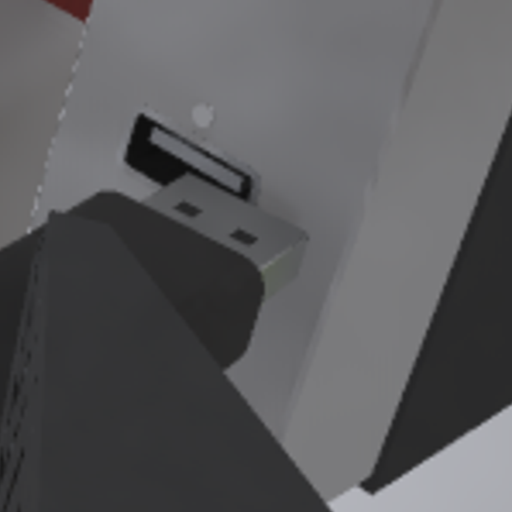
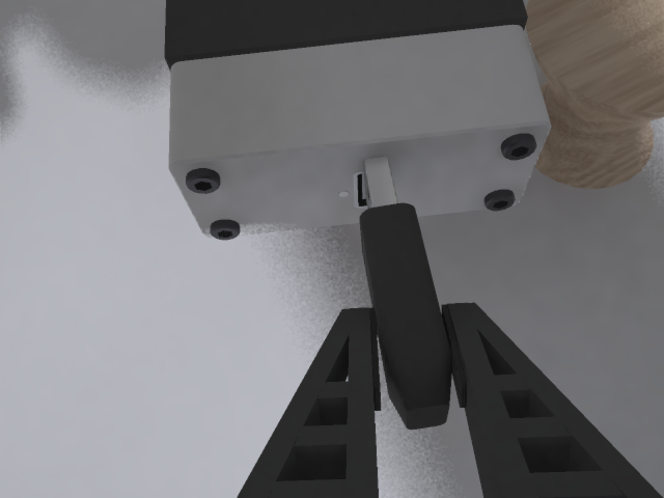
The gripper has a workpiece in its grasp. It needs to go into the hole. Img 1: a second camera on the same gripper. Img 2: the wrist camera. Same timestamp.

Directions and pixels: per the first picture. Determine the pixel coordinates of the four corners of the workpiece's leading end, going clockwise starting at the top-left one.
(187, 171), (311, 232), (297, 279), (174, 217)
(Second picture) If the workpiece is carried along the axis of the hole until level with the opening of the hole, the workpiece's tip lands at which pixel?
(374, 169)
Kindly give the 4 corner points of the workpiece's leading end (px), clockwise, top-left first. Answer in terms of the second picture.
(362, 158), (387, 154), (388, 194), (365, 198)
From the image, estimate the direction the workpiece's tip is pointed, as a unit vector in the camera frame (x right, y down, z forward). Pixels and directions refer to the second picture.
[-0.13, -0.84, 0.53]
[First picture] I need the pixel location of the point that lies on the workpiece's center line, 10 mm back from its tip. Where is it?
(182, 264)
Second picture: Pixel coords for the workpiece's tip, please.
(376, 177)
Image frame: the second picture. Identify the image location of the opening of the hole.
(370, 189)
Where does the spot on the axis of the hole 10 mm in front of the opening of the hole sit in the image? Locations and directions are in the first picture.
(118, 195)
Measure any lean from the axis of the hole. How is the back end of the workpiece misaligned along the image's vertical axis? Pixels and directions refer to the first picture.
Tilted down
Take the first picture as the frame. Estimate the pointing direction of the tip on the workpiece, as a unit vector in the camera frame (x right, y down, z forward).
[0.54, -0.27, 0.79]
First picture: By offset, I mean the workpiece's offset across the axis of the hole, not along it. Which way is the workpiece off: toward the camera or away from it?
Toward the camera, 4.5 mm.
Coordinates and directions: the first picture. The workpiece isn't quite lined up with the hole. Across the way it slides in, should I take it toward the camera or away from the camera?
away
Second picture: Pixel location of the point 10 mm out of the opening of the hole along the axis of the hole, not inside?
(376, 234)
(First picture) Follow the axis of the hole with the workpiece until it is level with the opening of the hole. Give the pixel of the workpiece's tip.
(253, 219)
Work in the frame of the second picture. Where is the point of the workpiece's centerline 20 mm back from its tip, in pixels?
(395, 268)
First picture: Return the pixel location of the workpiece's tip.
(242, 224)
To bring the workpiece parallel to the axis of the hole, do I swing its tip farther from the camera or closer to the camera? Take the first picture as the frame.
Closer
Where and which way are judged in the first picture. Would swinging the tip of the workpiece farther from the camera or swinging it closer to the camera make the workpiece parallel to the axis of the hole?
Closer
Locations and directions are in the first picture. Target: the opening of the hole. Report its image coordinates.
(187, 170)
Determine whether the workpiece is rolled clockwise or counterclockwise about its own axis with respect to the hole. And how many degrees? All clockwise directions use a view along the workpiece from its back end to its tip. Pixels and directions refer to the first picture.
1 deg counterclockwise
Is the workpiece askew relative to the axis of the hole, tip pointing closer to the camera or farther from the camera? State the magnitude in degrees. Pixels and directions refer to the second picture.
6 deg farther
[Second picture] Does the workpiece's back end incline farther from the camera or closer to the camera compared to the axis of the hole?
Closer
